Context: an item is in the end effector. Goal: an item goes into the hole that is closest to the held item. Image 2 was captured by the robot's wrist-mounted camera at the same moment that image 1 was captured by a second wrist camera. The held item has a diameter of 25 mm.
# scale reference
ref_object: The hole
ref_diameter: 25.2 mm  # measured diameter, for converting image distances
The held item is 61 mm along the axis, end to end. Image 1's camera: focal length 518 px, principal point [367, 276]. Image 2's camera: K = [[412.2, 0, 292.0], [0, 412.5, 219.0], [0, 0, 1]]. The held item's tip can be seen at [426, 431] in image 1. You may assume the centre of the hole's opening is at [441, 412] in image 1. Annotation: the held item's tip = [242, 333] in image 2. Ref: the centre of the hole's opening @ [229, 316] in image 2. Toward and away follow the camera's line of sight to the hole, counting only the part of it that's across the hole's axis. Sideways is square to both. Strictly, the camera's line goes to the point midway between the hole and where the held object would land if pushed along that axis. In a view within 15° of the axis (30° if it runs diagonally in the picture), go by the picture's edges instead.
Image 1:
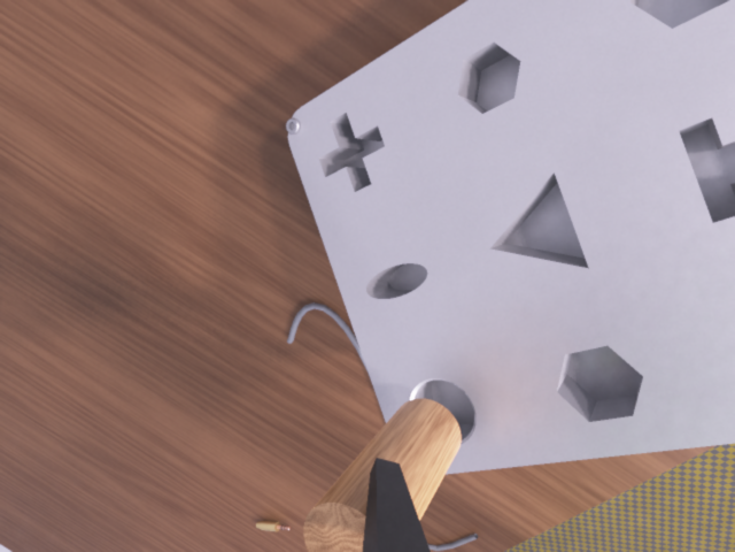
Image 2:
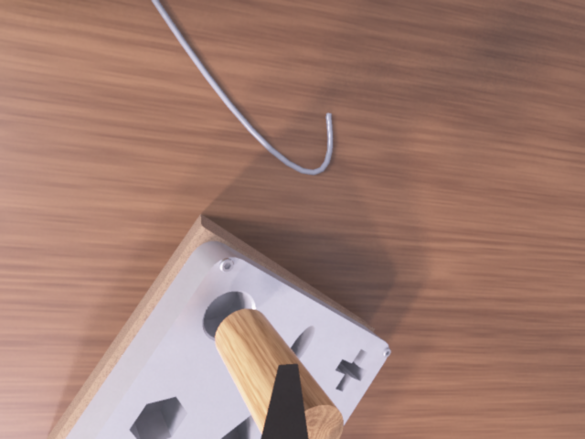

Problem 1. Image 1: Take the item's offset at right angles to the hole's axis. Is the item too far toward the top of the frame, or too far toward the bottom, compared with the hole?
Too far toward the bottom
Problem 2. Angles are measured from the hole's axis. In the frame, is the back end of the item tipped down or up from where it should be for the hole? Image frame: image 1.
down
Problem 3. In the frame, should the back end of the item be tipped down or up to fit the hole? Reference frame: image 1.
up
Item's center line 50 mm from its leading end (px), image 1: [365, 519]
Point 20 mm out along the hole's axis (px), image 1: [419, 434]
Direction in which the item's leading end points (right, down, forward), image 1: [0.43, -0.21, 0.88]
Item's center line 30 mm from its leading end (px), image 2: [270, 376]
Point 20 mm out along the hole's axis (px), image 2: [248, 339]
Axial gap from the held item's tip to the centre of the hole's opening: 16 mm
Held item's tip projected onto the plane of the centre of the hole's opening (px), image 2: [227, 316]
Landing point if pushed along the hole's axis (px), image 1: [443, 414]
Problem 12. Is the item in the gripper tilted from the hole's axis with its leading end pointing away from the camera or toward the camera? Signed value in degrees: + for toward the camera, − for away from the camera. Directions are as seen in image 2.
-4
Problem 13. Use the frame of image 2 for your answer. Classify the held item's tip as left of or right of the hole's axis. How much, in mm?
Left, 1 mm
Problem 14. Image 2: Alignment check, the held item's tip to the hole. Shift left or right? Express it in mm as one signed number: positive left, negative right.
-1
